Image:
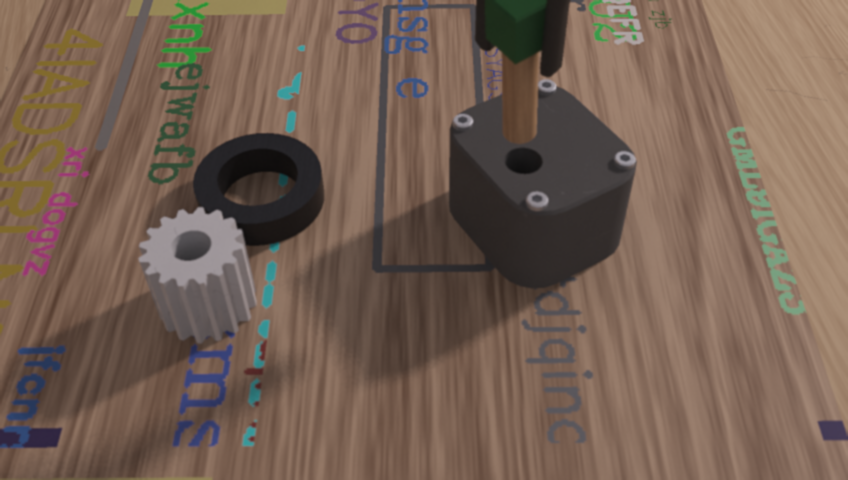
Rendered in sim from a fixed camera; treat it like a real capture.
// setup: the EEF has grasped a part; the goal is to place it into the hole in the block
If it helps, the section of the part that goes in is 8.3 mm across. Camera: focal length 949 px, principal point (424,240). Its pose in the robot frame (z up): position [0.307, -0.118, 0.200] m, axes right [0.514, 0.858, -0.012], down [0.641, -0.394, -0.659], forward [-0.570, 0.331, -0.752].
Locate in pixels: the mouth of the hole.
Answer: (523,160)
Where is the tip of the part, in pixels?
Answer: (519,131)
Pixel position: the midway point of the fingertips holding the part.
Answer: (517,59)
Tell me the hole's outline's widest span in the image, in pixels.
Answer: 38 px
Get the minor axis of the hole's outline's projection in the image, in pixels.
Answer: 27 px
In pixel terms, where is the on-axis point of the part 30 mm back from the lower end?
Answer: (520,37)
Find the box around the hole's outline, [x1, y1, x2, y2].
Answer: [504, 147, 542, 174]
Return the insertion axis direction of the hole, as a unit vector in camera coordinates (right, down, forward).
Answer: [0.01, 0.66, 0.75]
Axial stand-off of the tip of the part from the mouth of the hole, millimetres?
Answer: 12 mm
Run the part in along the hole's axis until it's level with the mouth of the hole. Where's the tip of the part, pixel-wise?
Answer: (516,167)
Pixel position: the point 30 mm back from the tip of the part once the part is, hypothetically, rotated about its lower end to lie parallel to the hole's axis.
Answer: (528,30)
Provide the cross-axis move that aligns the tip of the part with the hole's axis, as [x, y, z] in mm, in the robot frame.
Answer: [-1.0, 2.9, 0.0]
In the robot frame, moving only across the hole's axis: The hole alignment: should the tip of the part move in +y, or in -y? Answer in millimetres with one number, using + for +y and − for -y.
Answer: 3
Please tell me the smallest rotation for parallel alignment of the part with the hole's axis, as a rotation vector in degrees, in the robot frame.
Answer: [-5, -2, 0]
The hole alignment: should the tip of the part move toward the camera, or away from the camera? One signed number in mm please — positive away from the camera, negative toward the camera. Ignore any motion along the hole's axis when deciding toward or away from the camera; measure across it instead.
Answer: 3
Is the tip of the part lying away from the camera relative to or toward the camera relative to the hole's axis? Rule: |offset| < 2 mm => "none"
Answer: toward
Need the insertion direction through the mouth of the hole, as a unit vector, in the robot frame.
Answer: [0.00, 0.00, -1.00]
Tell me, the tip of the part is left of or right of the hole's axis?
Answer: left
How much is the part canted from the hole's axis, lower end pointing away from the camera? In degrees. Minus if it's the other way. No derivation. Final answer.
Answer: 5
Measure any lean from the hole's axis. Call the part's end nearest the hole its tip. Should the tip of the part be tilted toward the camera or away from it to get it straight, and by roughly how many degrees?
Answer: Toward the camera, 5°
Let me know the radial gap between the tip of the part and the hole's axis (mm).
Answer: 3 mm
